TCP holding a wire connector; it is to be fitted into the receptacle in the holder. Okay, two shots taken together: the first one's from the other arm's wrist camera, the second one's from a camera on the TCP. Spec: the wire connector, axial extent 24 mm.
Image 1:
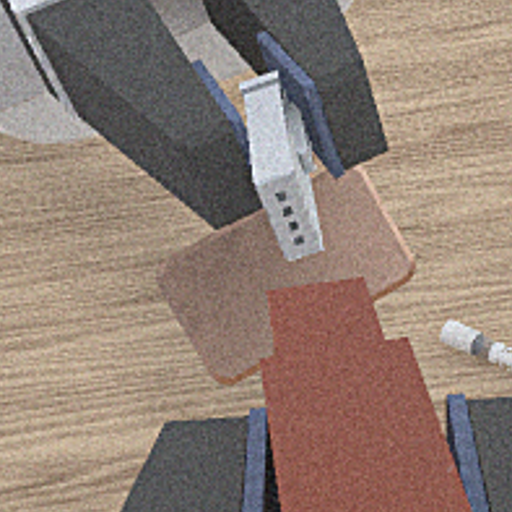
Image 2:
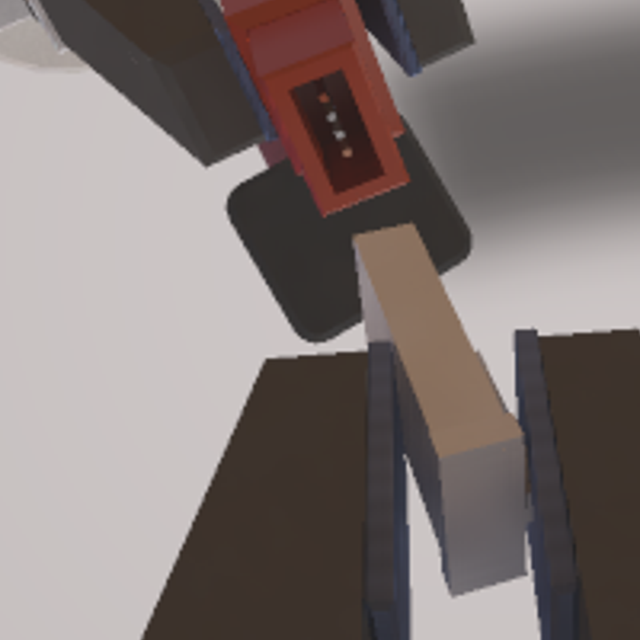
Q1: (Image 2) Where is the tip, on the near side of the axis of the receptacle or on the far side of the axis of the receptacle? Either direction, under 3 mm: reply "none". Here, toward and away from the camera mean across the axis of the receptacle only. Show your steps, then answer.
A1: Tip at [388, 286], receptacle at [338, 133]
Gap along the axis ≈ 20.6 mm
Pushed straight in, it lands at [344, 157]
Its miss has a component of 24.1 px to the far side
Scale that way ≈ 9.86 px/mm
Offset = 24.1 / 9.86 = 2.4 mm
Final answer: none
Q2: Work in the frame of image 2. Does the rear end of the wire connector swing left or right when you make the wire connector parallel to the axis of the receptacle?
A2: Left
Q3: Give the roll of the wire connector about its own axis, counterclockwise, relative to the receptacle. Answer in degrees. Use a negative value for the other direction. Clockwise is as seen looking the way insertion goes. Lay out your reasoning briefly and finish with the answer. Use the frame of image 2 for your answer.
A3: Across its tip, its midline runs from [359, 292] to [417, 279]
Matched to the receptacle, that would run from [361, 298] to [416, 274]
So it's rolled about 14° clockwise
Final answer: -14
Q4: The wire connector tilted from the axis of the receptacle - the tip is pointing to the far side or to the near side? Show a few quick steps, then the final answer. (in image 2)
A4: Tip at [388, 286]
20 mm back along its center line: [467, 475]
If it were straight, that would be at [451, 470]
The difference has a component of 10.6 px to the far side
At about 11.41 px/mm, that's 10.6 / 11.41 = 0.9 mm
Its rear end leans asin(0.9 / 20) = 3° that way, so its tip points to the near side
Final answer: Near side
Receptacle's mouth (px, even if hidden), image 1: [321, 348]
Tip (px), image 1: [290, 218]
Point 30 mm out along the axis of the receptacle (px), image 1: [285, 197]
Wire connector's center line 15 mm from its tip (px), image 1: [279, 152]
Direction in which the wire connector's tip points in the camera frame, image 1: [0.16, 0.62, -0.77]
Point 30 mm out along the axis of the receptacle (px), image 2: [408, 336]
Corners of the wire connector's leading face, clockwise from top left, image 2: [351, 233], [412, 220], [422, 334], [366, 348]
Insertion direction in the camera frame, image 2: [-0.27, -0.53, 0.81]
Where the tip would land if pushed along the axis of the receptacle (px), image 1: [316, 328]
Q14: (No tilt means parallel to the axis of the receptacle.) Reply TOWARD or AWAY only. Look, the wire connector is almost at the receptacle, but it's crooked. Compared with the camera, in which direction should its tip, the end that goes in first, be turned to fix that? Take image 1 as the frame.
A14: TOWARD
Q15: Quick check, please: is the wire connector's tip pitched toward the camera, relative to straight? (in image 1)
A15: No
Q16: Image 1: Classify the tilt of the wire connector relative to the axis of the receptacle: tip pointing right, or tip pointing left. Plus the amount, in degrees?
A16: Left, 2 degrees
